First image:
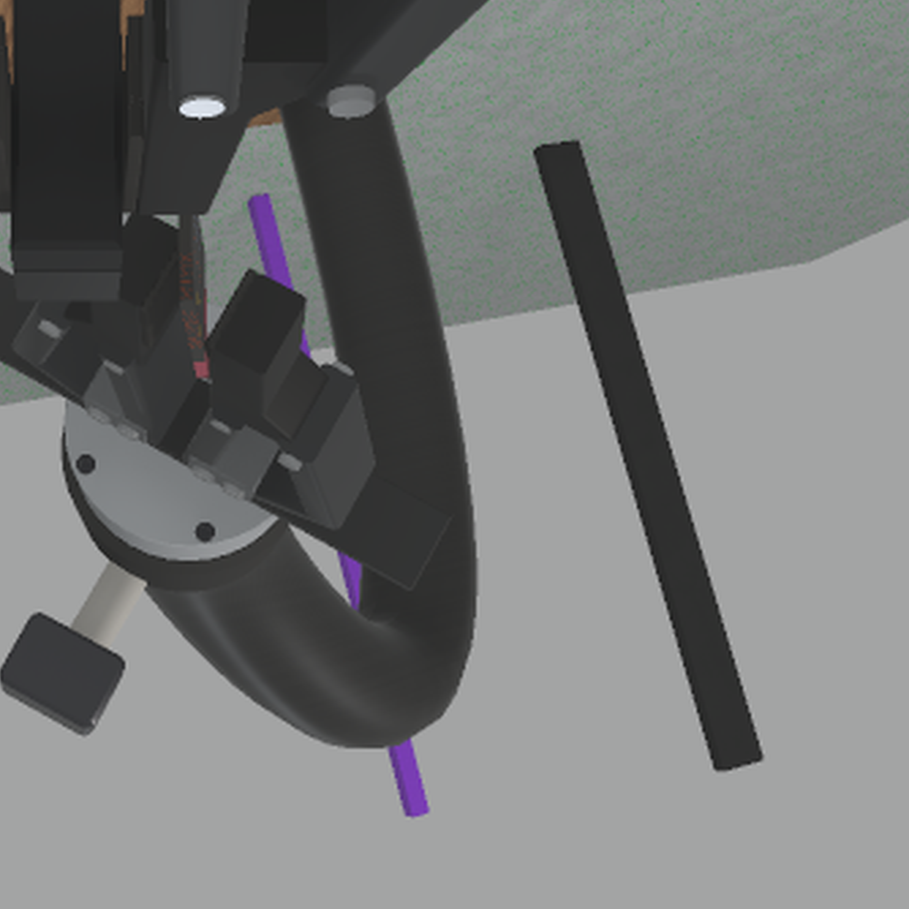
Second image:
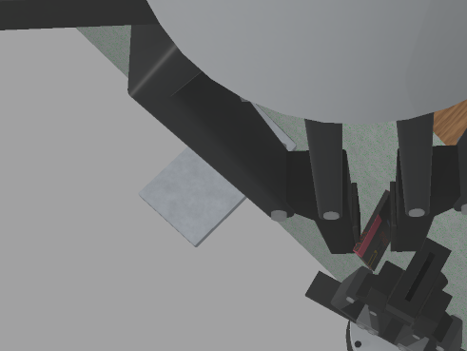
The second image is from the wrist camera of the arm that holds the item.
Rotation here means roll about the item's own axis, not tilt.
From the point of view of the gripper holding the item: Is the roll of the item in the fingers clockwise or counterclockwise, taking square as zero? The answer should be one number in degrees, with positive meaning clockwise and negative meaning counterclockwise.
31
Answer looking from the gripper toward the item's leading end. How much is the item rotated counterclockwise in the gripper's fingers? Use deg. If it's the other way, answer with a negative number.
-31
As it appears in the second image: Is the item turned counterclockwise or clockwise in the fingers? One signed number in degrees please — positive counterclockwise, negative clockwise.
-31
